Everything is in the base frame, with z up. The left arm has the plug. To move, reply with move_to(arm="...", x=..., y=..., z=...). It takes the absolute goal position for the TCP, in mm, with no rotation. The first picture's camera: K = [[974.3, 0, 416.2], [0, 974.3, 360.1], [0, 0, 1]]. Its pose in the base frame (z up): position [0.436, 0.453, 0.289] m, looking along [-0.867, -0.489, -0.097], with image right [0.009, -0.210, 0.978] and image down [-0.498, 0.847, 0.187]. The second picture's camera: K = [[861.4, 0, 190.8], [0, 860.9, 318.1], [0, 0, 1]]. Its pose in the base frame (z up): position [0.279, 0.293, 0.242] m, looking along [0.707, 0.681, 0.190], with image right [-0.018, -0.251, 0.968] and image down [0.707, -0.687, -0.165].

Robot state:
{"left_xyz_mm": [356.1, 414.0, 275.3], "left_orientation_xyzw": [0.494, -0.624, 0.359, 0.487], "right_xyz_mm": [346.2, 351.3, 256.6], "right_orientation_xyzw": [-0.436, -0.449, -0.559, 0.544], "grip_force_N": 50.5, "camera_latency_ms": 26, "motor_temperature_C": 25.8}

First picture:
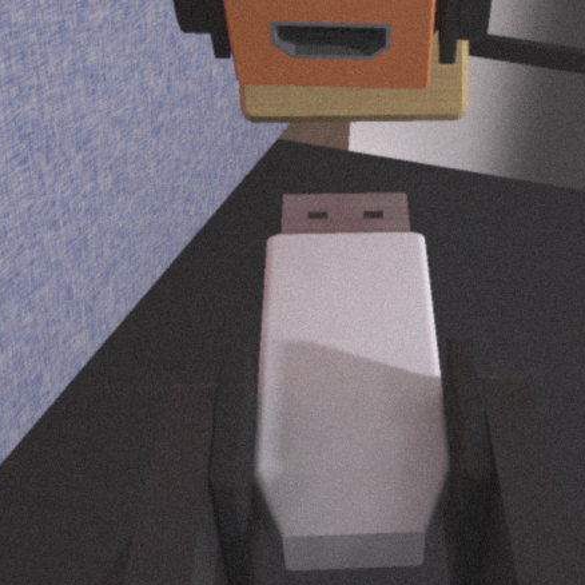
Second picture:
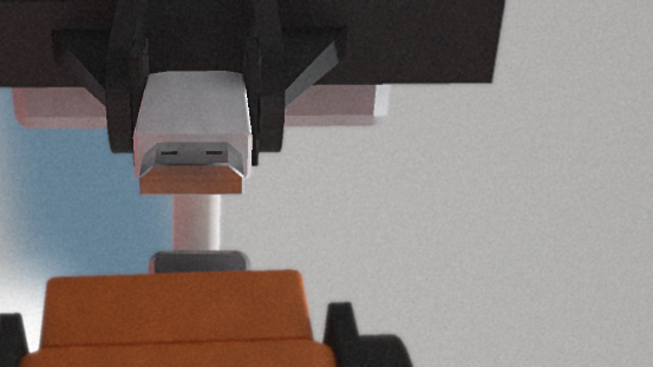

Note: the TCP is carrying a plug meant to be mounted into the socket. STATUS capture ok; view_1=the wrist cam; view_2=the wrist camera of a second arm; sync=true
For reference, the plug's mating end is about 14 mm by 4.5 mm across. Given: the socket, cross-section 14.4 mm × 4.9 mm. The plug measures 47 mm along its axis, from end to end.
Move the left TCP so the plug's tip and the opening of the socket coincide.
move_to(arm="left", x=355.7, y=387.2, z=266.6)
